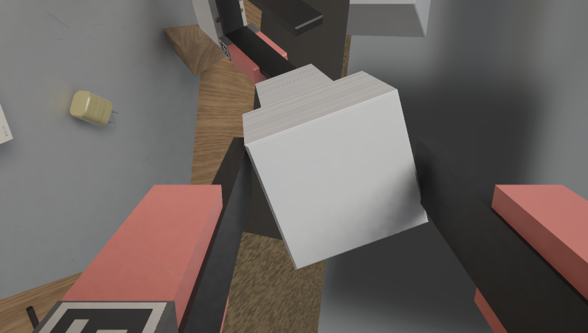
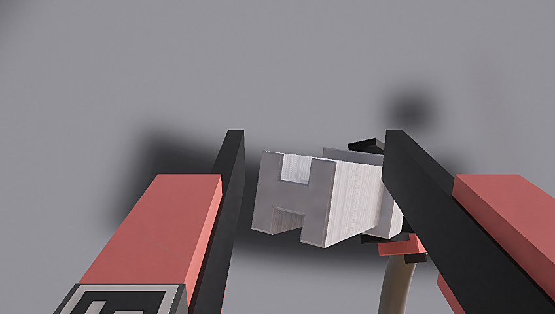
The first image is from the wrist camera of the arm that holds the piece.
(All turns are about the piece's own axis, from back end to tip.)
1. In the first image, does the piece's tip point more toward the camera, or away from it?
Away
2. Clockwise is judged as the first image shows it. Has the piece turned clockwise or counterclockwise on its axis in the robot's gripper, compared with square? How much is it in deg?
18.6 degrees counterclockwise
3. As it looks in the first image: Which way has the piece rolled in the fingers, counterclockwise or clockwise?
Counterclockwise
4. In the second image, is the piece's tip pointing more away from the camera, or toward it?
Toward
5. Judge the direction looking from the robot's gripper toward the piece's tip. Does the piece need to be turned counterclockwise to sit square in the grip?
No
